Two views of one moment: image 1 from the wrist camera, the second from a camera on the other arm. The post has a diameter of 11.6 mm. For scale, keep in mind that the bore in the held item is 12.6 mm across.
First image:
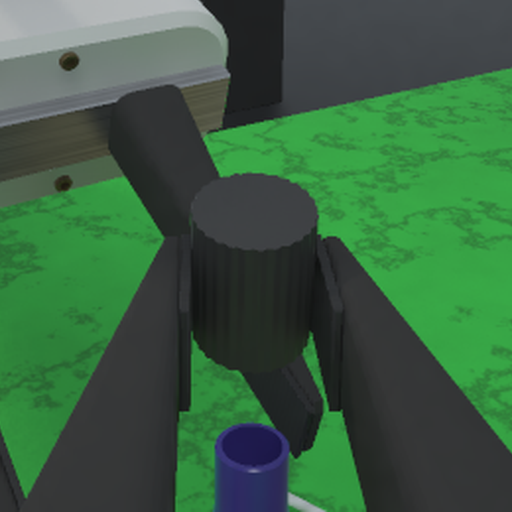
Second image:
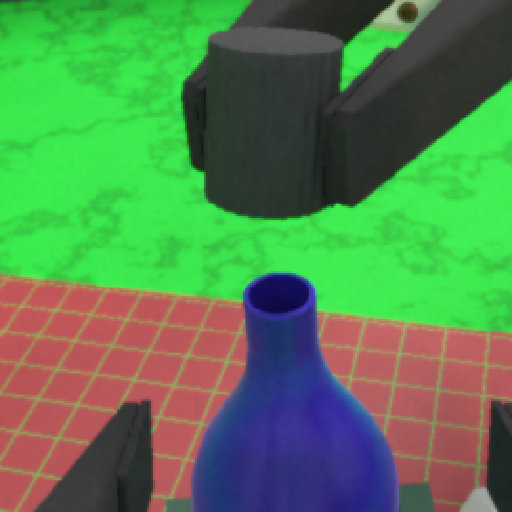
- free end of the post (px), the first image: [252, 445]
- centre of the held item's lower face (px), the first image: [250, 327]
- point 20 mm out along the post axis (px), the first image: [253, 328]
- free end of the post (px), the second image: [279, 294]
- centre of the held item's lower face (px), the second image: [268, 195]
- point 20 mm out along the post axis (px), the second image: [270, 186]
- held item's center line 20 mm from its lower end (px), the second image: [275, 56]
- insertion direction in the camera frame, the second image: [0.07, 0.83, 0.55]
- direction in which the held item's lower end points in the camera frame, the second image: [-0.05, 0.93, 0.37]
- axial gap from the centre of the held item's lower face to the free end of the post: 19 mm
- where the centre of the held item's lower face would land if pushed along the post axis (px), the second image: [276, 300]
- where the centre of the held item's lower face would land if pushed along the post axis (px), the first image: [249, 439]

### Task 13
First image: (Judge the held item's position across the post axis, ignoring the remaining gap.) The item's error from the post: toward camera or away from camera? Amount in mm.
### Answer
Away from camera, 1 mm.

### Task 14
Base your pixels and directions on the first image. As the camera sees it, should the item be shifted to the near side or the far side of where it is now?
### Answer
the near side

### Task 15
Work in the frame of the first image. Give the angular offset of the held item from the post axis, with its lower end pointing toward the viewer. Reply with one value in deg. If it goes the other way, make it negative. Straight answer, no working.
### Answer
-14

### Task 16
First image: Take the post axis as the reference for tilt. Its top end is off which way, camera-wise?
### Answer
Toward the camera.
